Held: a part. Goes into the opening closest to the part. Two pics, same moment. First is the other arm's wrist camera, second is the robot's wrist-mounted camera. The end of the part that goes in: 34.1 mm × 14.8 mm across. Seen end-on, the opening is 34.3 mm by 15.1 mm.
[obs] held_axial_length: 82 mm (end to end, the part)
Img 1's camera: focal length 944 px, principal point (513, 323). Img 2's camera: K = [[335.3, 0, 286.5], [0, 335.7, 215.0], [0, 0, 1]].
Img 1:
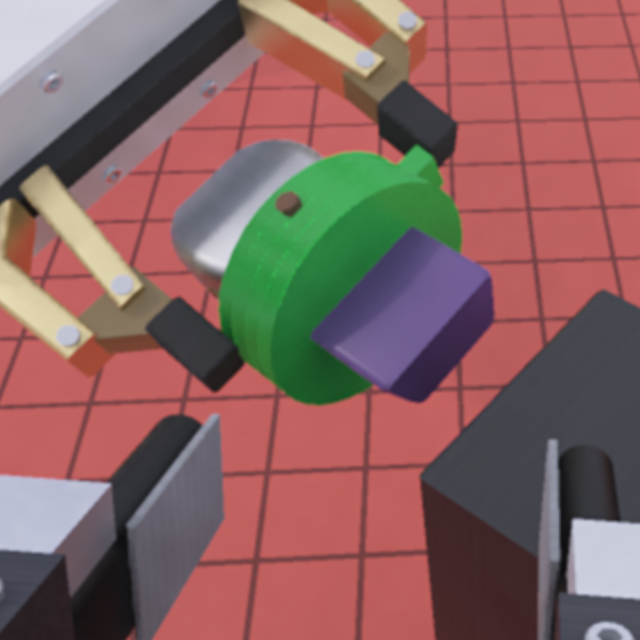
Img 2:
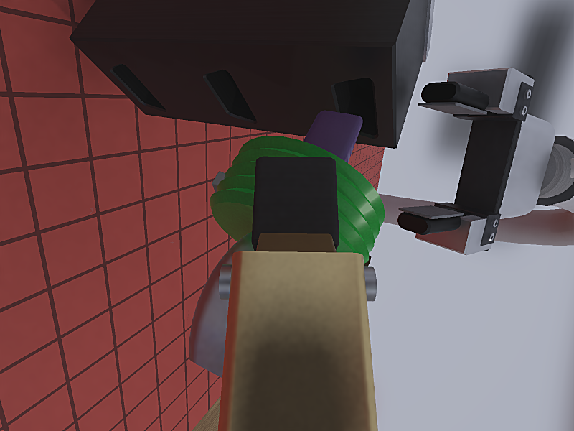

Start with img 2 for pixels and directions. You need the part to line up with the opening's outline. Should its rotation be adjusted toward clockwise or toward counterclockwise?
It should be adjusted toward counterclockwise.
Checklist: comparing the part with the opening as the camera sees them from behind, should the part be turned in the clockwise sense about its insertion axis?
No
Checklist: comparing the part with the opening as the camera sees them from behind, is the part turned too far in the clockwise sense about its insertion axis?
Yes
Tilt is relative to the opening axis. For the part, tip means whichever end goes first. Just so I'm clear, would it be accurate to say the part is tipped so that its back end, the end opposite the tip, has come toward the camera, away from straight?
Yes
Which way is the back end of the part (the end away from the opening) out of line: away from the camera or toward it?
Toward it
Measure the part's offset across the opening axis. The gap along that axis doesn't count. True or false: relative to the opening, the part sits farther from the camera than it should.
False
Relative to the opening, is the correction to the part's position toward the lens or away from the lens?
Away from the lens
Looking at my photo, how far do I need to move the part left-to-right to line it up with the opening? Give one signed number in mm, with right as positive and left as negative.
+3.7 mm
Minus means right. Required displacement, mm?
-3.7 mm
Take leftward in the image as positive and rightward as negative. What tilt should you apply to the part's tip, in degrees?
5°
